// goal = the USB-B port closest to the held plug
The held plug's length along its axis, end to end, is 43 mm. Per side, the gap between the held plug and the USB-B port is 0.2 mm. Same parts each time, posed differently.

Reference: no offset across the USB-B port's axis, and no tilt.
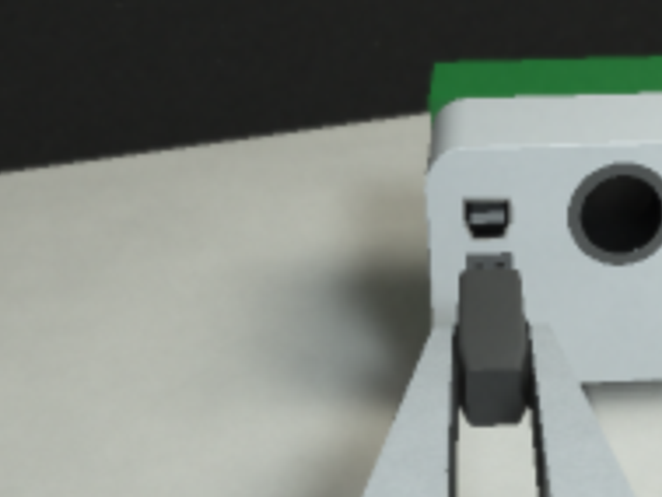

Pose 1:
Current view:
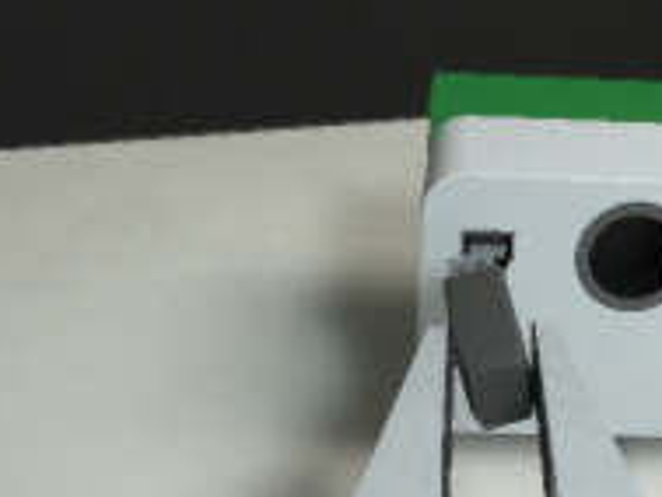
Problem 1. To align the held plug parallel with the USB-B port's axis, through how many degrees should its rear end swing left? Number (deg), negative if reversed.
+5
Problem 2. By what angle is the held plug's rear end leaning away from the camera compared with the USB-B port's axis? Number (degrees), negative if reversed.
0
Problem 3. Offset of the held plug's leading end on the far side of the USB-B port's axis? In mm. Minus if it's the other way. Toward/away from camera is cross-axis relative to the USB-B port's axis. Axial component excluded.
+1
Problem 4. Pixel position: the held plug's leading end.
(473,272)
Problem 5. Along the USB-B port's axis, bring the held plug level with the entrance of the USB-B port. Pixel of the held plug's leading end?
(473,260)

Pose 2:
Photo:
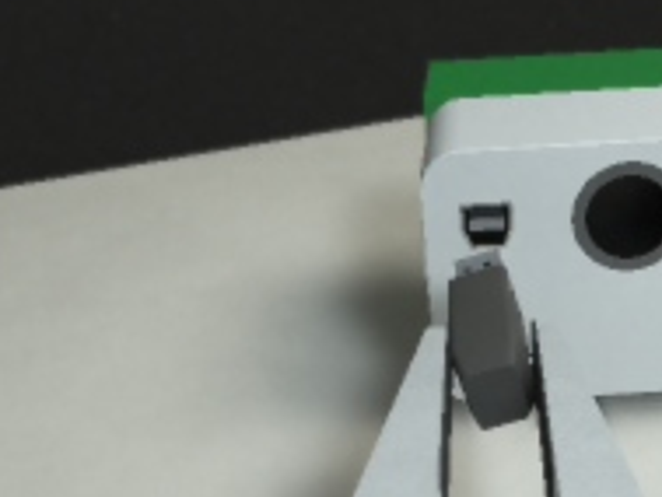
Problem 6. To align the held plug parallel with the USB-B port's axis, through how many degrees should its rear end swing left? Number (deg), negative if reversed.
+2
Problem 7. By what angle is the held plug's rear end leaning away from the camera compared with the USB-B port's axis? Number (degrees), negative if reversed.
0
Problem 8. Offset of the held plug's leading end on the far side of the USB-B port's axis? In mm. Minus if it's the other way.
+3
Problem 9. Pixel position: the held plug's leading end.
(482,272)
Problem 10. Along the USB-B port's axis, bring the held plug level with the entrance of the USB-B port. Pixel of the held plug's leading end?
(481,242)

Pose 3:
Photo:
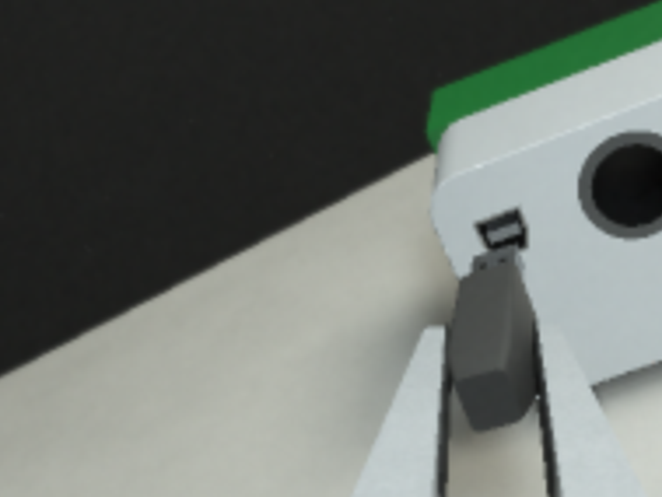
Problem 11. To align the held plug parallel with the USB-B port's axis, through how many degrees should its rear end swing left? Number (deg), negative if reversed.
-3
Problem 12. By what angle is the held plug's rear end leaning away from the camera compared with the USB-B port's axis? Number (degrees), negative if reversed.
+1
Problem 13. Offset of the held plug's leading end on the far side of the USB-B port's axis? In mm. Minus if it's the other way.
-2
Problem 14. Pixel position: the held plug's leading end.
(501,267)
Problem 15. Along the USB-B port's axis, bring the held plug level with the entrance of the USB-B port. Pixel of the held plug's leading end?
(500,225)

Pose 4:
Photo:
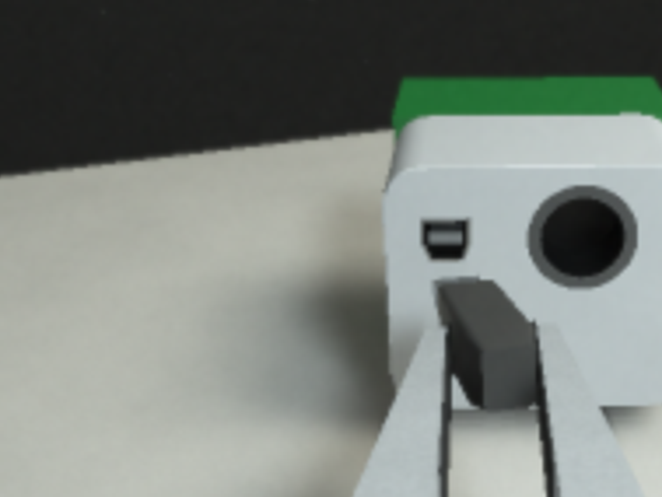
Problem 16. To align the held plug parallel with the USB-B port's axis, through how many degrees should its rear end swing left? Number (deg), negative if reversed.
+10
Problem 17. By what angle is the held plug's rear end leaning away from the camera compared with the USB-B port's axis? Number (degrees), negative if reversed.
-10
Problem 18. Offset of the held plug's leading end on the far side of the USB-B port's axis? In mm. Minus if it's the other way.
+2
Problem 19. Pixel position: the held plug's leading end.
(456,297)
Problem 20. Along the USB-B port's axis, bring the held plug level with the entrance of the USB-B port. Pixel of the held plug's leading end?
(457,251)

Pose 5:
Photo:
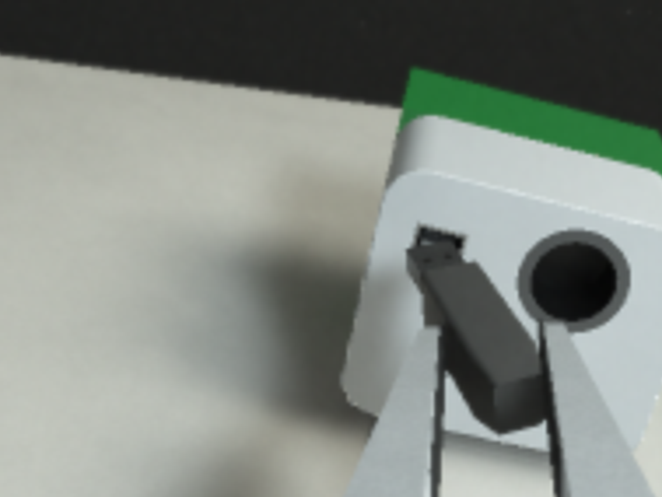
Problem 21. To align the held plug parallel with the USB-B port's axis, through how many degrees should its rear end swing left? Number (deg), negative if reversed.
+20
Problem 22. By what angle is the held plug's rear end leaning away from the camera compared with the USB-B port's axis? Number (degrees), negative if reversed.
+4
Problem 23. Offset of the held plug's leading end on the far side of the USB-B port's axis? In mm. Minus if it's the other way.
-4
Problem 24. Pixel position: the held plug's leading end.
(428,262)
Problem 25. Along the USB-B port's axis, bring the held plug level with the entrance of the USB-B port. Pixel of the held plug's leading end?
(431,232)
